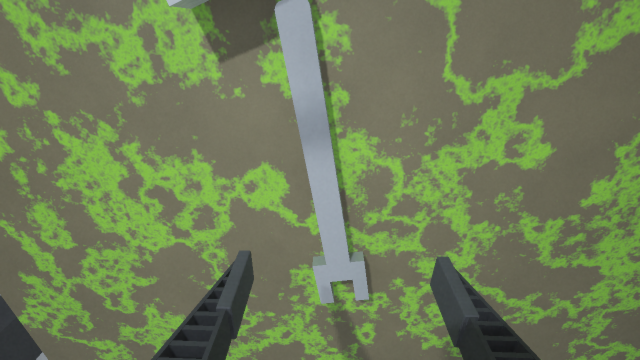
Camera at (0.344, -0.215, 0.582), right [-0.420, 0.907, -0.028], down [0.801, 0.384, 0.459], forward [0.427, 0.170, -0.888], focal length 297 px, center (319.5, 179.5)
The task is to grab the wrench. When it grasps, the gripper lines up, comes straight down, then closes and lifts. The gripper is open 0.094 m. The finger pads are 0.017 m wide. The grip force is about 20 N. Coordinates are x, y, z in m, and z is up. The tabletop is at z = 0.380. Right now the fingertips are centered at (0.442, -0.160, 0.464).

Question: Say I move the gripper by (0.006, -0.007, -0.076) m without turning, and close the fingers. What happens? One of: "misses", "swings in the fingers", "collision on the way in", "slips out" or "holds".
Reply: holds

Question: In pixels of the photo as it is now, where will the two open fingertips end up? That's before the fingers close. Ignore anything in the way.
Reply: (264, 196) and (389, 199)

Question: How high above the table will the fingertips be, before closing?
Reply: 0.008 m

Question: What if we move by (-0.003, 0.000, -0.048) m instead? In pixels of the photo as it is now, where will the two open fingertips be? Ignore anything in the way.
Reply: (270, 210) and (412, 214)

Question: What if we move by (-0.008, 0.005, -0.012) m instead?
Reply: (270, 243) and (442, 248)
